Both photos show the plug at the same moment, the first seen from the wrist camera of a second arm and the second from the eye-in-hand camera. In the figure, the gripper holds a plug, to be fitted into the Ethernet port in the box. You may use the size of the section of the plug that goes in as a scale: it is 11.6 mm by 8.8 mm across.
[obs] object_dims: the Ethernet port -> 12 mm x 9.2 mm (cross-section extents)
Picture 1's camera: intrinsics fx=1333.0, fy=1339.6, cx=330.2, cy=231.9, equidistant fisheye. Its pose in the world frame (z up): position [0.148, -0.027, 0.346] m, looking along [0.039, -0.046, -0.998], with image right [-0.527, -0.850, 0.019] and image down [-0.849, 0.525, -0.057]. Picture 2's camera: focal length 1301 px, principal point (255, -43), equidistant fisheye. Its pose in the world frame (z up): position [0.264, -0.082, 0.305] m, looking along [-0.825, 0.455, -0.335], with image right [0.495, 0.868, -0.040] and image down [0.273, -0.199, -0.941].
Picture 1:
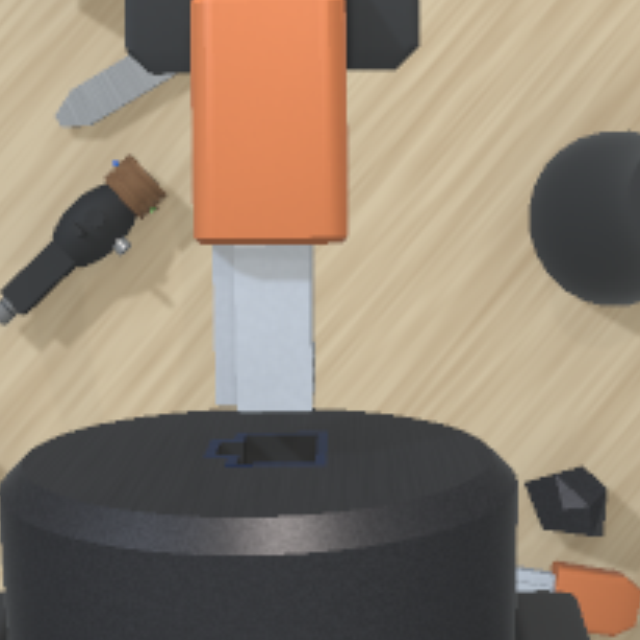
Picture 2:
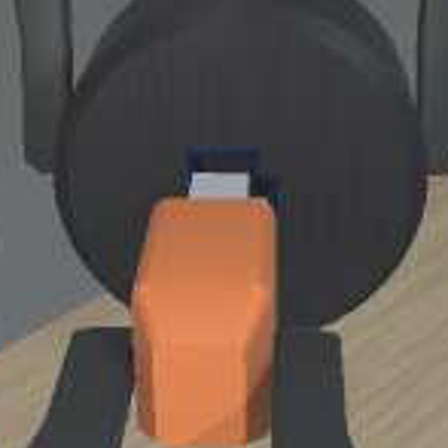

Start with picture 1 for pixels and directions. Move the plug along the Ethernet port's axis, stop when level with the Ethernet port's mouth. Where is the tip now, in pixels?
(279, 448)
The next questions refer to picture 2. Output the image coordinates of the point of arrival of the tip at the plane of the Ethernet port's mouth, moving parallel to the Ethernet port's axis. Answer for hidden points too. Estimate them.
(223, 201)
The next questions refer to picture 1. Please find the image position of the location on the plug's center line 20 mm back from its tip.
(274, 182)
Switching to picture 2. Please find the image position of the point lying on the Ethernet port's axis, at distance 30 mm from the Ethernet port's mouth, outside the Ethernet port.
(209, 315)
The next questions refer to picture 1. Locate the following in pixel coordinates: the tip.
(278, 401)
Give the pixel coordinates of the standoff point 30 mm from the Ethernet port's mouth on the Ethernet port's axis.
(273, 121)
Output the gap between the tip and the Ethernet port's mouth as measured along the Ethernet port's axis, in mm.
4.5
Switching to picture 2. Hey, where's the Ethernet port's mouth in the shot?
(223, 201)
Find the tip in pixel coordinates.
(221, 216)
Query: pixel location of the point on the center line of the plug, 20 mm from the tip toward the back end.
(212, 291)
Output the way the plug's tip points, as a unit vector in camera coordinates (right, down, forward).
[0.03, -0.22, 0.98]
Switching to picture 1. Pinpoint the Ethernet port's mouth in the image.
(279, 448)
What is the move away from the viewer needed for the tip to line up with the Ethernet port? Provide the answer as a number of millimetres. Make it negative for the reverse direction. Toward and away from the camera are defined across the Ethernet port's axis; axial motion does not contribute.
0.0
